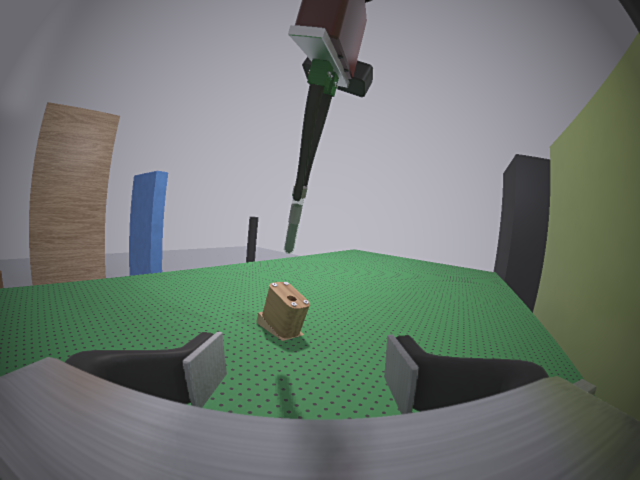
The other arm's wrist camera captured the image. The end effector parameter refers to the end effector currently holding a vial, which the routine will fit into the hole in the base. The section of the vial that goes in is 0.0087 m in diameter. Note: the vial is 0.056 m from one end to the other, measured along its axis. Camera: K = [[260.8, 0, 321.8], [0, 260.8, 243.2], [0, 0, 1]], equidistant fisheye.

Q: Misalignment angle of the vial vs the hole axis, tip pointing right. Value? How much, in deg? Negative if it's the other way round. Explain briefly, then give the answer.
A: Tip at (288, 253)
30 mm back along its center line: (294, 219)
If it were straight, that would be at (298, 218)
The difference has a component of 3.5 px left
At about 1.29 px/mm, that's 3.5 / 1.29 = 2.7 mm
Its tail end leans asin(2.7 / 30) = 5° that way, so its tip points right
Final answer: +5

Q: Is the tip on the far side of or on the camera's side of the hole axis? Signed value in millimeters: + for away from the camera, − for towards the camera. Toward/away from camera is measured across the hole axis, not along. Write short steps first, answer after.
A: Tip at (288, 253), hole at (291, 298)
Gap along the axis ≈ 48.6 mm
Pushed straight in, it lands at (274, 301)
Its miss has a component of 8.5 px towards the camera
Scale that way ≈ 0.57 px/mm
Offset = 8.5 / 0.57 = 14.9 mm
Final answer: -14.9

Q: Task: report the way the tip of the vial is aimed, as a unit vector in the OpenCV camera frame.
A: [-0.21, 0.89, 0.41]
